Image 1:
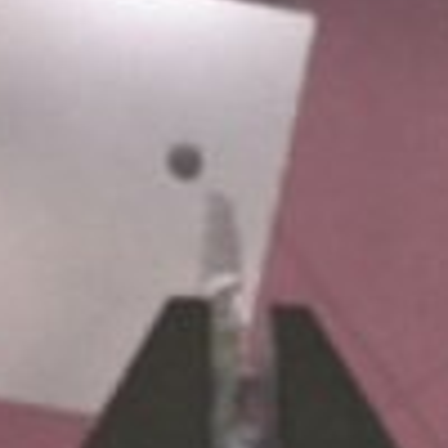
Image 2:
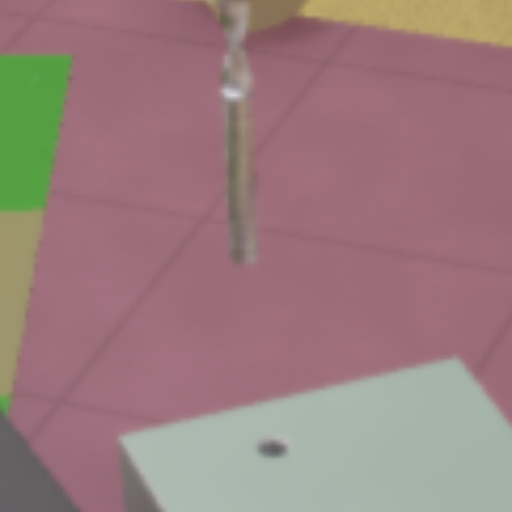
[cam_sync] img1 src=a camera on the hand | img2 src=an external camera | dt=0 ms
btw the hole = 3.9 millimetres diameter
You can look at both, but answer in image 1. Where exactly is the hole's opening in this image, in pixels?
(184, 163)
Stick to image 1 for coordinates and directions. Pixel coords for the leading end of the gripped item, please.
(214, 212)
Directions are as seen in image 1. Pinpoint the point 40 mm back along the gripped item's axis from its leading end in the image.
(230, 377)
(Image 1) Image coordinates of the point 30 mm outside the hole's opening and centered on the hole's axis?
(185, 239)
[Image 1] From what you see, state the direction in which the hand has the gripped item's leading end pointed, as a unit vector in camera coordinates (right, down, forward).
[-0.03, -0.36, 0.93]
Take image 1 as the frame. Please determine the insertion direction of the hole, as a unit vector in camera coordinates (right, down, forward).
[-0.03, -0.36, 0.93]
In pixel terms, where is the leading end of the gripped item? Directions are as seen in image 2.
(244, 259)
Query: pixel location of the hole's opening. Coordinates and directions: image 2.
(273, 446)
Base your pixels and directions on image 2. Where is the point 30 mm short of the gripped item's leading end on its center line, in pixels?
(235, 46)
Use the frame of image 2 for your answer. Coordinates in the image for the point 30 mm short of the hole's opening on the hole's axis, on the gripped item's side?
(265, 247)
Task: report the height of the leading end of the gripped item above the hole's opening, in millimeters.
27.6 mm
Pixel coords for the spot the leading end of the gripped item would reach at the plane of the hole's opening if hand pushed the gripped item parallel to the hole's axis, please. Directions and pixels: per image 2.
(252, 441)
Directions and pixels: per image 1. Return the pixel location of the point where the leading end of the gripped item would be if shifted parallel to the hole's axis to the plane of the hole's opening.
(208, 147)
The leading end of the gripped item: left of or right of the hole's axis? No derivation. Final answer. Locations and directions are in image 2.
Left
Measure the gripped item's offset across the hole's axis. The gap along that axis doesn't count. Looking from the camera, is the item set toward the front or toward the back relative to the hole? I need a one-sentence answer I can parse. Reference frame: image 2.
It is set toward the back.
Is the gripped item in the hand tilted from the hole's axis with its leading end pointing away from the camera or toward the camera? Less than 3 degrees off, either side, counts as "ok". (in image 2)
ok
